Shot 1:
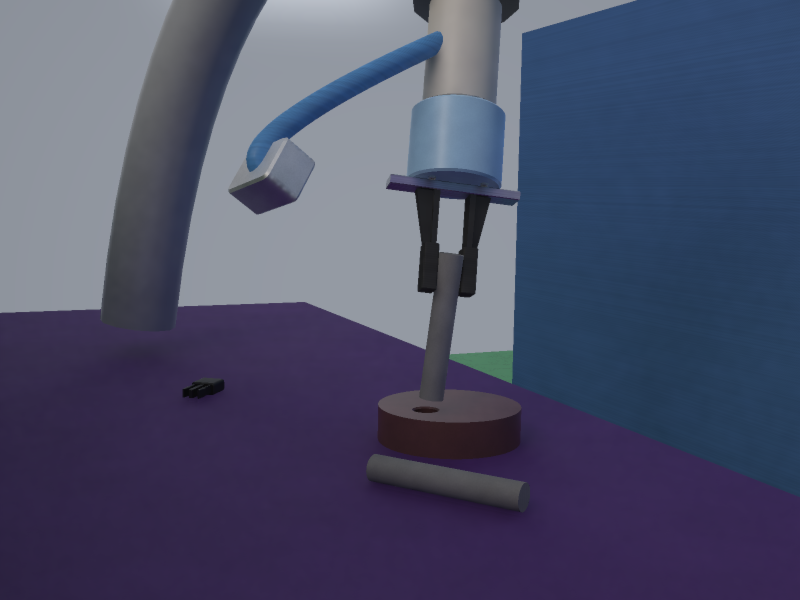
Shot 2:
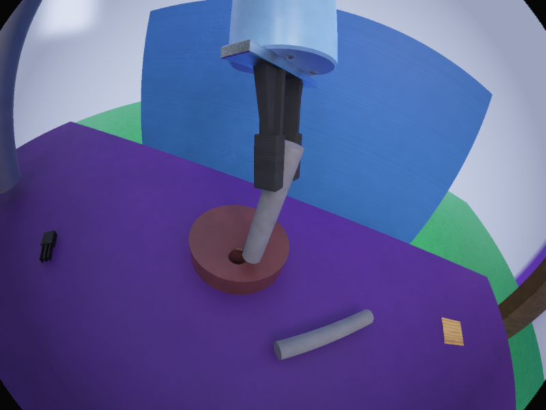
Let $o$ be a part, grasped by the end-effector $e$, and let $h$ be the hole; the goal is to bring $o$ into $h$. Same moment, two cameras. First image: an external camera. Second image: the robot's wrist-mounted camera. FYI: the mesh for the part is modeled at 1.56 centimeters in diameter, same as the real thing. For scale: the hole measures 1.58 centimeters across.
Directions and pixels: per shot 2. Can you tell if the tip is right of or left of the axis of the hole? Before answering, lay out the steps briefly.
Tip at (251, 256), hole at (238, 256)
Gap along the axis ≈ 10.3 mm
Pushed straight in, it lands at (250, 263)
Its miss has a component of 13.3 px right
Scale that way ≈ 1.18 px/mm
Offset = 13.3 / 1.18 = 11.3 mm
So: Right
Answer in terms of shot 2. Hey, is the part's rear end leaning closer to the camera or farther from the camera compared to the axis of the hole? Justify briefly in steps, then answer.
Tip at (251, 256)
50 mm back along its center line: (269, 206)
If it were straight, that would be at (263, 208)
The difference has a component of 4.3 px farther from the camera
At about 0.95 px/mm, that's 4.3 / 0.95 = 4.5 mm
Its rear end leans asin(4.5 / 50) = 5° that way, so its tip points closer to the camera
So: Farther
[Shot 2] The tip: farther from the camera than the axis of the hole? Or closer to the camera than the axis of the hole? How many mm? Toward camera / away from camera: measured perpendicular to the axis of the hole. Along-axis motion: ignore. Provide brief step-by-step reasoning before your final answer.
Shot 2: tip at (251, 256), hole at (238, 256)
Shot 1: tip at (431, 398), hole at (425, 409)
Let g be the gap along the axis, d the offset away from shot 2's camera, and s the offset to the right in shot 2
s ≈ 11.3 mm
In shot 2 it looks 1.7 mm out along the axis: 0.6 g + 0.8 d - 0.04 s = 1.7
In shot 1 it looks 7.2 mm out along the axis: 0.97 g + 0.15 d - 0.18 s = 7.2
Solving: g = 10.3 mm, d = -5.0 mm
So: Closer, 5.0 mm
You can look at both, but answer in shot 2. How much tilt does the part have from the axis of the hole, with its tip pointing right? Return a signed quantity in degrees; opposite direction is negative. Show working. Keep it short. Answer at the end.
Tip at (251, 256)
50 mm back along its center line: (269, 206)
If it were straight, that would be at (263, 208)
The difference has a component of 5.8 px right
At about 1.54 px/mm, that's 5.8 / 1.54 = 3.8 mm
Its rear end leans asin(3.8 / 50) = 4° that way, so its tip points left
So: -4
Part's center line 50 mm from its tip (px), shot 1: (442, 321)
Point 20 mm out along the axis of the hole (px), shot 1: (426, 379)
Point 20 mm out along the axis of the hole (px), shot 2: (240, 240)
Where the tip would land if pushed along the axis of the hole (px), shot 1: (430, 414)
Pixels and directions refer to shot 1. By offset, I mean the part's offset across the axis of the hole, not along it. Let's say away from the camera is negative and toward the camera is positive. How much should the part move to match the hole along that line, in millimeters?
-12.0 mm
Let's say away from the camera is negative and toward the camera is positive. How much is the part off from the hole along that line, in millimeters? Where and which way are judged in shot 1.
+12.0 mm
